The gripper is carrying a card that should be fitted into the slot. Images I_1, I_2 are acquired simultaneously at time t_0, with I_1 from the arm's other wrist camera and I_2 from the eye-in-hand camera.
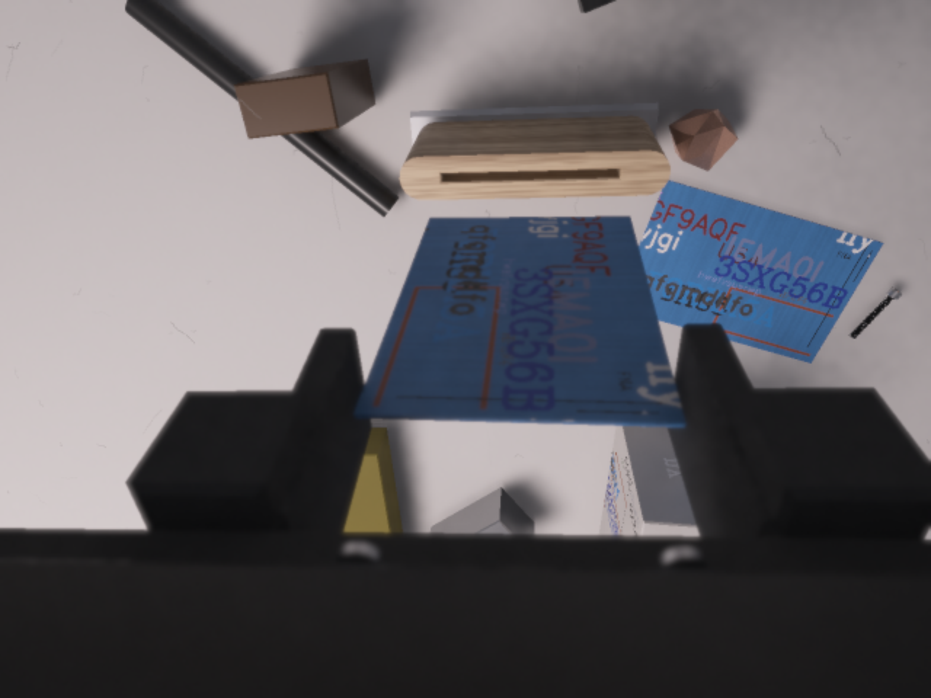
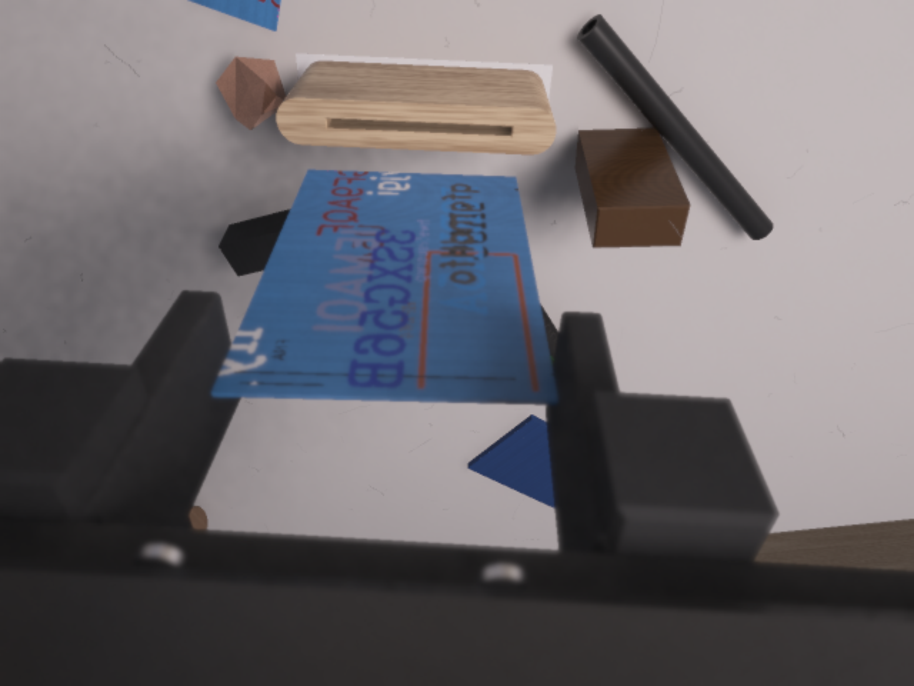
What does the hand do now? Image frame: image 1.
It's lined up and straight, so guide it straight in.
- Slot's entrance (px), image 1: (529, 175)
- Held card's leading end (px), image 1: (528, 218)
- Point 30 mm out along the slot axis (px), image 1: (529, 212)
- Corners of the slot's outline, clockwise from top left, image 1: (440, 173), (620, 169), (620, 178), (441, 182)
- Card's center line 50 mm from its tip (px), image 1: (522, 310)
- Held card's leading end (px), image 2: (412, 174)
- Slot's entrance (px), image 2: (419, 127)
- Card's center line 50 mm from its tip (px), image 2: (400, 276)
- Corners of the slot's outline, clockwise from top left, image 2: (326, 118), (512, 127), (511, 136), (327, 128)
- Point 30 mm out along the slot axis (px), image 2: (412, 167)
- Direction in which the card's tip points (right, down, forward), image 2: [0.00, -0.62, 0.78]
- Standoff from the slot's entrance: 0.0345 m
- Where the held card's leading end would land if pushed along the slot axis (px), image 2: (420, 127)
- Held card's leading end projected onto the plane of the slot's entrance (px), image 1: (528, 175)
